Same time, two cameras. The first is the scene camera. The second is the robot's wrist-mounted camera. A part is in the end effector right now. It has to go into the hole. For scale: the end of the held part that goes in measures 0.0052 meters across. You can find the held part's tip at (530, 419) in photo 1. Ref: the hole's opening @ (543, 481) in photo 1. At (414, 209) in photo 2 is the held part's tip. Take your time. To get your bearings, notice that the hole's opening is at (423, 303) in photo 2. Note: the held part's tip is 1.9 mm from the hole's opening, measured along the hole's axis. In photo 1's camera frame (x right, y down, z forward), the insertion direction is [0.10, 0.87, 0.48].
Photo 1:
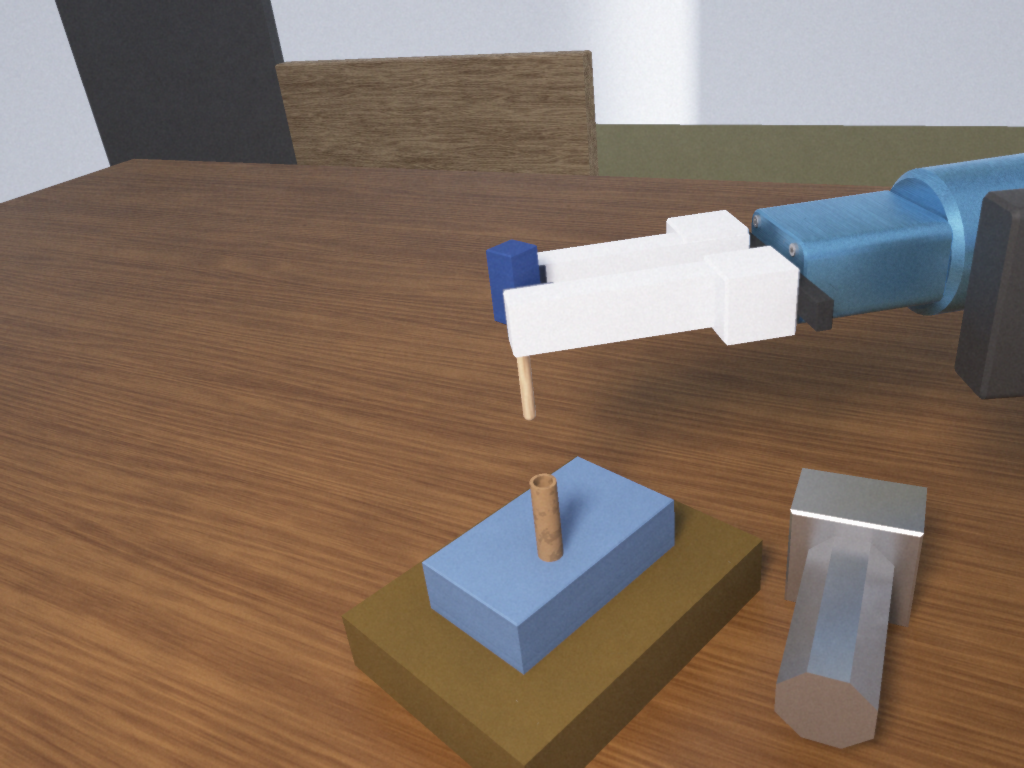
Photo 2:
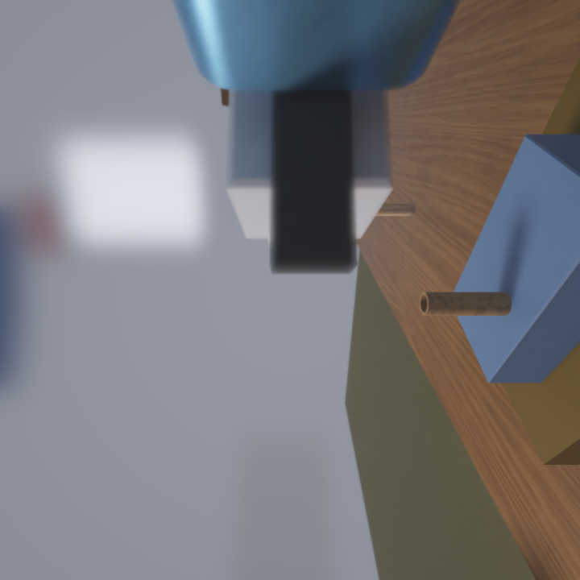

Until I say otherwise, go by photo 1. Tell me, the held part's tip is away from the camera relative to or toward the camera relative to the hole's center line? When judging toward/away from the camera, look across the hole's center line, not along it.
Away
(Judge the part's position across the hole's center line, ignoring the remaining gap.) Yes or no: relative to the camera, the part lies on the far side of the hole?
Yes
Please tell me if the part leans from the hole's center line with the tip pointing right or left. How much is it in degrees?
0.0 deg
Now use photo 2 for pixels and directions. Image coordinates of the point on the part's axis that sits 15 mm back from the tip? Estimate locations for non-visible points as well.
(380, 209)
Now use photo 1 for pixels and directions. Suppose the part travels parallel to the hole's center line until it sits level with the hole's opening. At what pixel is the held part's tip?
(530, 423)
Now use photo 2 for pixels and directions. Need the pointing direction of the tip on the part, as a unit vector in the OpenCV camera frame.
[1.00, 0.00, 0.00]
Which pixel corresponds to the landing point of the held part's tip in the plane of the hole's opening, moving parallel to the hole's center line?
(419, 209)
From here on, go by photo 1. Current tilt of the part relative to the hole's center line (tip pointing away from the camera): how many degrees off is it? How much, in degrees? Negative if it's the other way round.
0.0
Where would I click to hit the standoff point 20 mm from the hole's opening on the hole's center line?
(538, 434)
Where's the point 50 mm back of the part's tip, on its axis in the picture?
(517, 305)
